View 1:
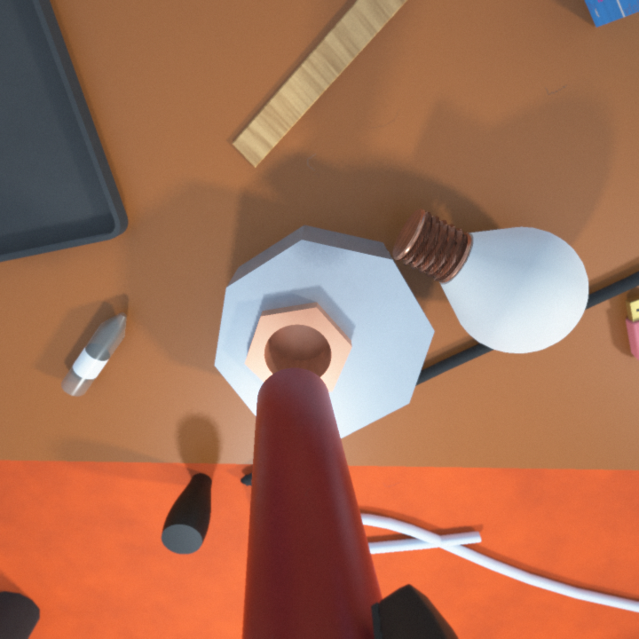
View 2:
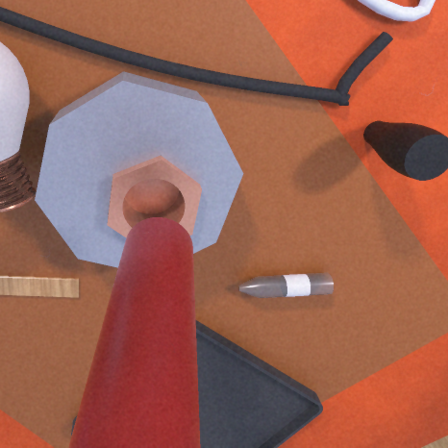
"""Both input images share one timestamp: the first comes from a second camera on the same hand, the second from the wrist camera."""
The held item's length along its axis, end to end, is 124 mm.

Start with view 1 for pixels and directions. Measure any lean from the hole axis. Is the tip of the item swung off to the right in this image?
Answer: No.

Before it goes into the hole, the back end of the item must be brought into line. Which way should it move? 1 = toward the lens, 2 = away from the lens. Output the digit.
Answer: 2

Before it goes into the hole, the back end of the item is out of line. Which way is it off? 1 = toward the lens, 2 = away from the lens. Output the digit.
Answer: 1

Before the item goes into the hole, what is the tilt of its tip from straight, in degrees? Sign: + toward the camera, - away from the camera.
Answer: -5°
